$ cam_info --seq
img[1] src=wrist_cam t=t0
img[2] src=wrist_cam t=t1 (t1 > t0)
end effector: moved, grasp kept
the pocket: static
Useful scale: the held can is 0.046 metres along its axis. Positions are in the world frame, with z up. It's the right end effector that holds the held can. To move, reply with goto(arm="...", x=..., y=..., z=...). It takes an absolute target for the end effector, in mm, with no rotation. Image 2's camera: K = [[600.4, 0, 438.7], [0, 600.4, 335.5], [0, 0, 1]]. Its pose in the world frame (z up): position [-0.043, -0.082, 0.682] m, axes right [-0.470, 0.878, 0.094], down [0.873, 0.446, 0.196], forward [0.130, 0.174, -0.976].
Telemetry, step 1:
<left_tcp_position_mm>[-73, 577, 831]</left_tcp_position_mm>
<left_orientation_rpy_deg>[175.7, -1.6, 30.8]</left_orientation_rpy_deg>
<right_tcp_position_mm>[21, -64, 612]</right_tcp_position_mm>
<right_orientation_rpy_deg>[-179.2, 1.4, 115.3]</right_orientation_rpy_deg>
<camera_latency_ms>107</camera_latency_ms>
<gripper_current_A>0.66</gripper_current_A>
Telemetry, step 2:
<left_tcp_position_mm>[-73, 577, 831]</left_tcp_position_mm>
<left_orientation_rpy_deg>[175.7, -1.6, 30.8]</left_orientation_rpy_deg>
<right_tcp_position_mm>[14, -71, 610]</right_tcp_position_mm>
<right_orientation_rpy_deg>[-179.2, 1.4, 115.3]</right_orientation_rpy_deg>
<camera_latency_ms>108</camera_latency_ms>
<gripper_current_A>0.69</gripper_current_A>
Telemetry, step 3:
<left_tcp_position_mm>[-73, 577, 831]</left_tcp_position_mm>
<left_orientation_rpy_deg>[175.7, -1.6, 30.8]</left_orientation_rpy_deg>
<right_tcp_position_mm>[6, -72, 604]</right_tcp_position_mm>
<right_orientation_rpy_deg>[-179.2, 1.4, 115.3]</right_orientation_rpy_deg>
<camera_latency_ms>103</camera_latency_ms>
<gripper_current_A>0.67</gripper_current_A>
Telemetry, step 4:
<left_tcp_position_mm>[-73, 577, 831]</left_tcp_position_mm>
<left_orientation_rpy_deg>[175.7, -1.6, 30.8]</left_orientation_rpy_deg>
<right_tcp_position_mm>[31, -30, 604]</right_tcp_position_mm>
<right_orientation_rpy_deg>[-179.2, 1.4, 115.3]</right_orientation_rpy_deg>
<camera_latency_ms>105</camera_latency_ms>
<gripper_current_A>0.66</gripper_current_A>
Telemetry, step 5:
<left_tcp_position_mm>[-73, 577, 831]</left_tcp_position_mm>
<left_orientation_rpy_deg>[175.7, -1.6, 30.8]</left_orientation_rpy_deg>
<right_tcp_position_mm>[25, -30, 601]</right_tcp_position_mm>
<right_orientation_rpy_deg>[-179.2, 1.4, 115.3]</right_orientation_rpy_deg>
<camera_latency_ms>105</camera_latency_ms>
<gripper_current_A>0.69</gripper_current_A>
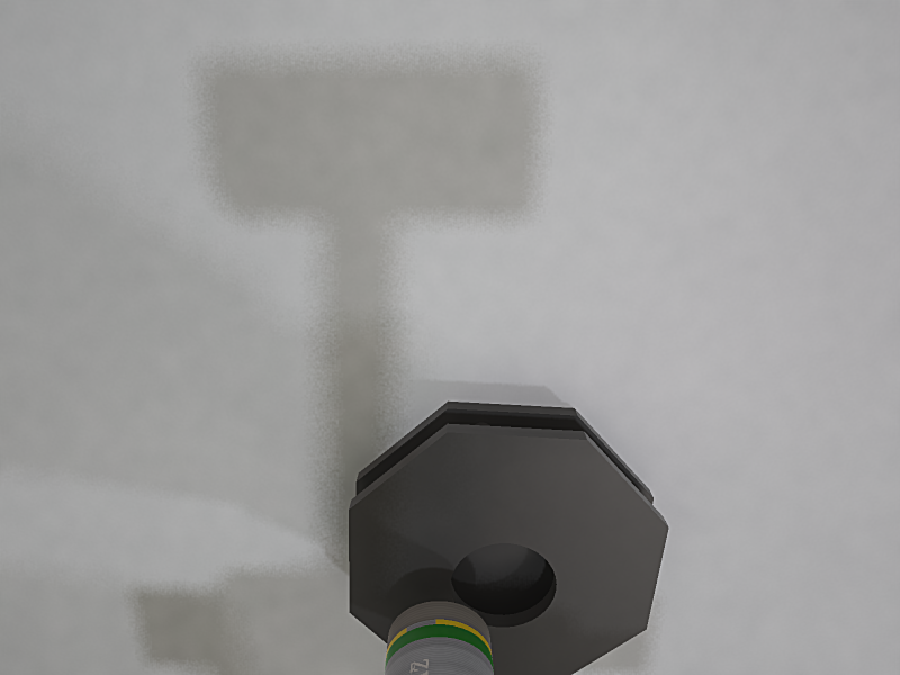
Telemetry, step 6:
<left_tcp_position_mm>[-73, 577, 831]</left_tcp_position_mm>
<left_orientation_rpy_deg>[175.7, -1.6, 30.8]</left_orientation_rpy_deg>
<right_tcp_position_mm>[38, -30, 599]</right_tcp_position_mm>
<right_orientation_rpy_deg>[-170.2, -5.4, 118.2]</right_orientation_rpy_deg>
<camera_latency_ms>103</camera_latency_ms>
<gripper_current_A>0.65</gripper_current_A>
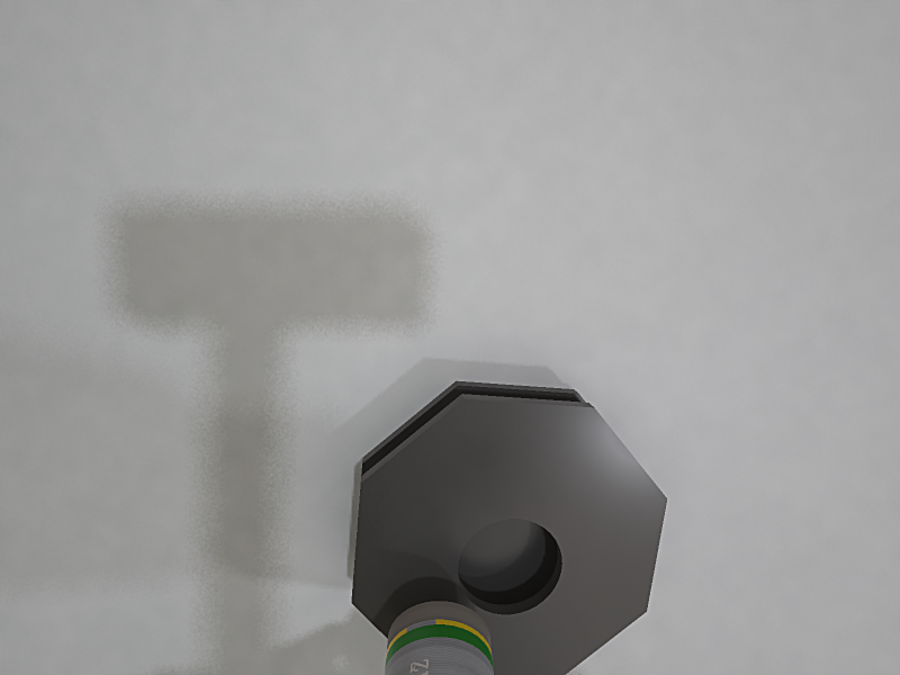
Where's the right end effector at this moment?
[38, -30, 599]

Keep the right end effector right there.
goto(arm="right", x=38, y=-30, z=599)

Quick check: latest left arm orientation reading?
[175.7, -1.6, 30.8]
